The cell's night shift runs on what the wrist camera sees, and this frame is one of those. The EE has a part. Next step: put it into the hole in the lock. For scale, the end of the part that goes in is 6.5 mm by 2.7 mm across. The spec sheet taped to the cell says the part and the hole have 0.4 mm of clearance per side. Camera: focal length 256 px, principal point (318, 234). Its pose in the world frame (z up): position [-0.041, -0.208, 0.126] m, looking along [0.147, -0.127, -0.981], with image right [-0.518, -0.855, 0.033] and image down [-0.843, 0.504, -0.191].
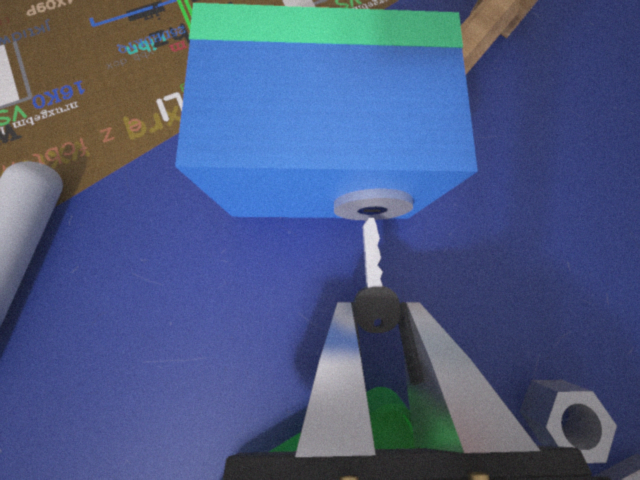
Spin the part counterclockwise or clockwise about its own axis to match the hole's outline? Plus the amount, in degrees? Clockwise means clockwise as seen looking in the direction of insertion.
Unclear from this view: somewhere between 26.0° clockwise and 4.0° counterclockwise. I'd look again from closer, or from another side.
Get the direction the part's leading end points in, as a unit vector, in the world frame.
[0.88, -0.46, 0.14]
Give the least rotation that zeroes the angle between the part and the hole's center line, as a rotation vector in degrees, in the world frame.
[4, 7, -4]
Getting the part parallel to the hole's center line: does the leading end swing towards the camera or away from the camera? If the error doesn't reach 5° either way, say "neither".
Away
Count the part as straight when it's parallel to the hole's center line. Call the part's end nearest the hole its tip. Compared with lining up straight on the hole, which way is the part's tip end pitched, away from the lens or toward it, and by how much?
Toward the lens, 8.6°
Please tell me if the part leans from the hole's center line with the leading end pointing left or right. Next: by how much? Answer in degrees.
Left, 1.6°
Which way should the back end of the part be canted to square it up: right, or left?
It should be canted left.
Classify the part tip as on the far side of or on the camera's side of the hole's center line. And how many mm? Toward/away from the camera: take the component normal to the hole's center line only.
0 mm
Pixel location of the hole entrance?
(372, 210)
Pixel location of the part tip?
(370, 218)
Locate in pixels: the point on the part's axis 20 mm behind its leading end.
(373, 266)
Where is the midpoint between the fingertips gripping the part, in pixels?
(375, 305)
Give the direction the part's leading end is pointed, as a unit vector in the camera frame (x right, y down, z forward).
[-0.06, -1.00, 0.05]
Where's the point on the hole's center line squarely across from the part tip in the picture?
(372, 218)
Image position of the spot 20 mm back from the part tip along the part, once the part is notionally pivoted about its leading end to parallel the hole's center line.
(372, 266)
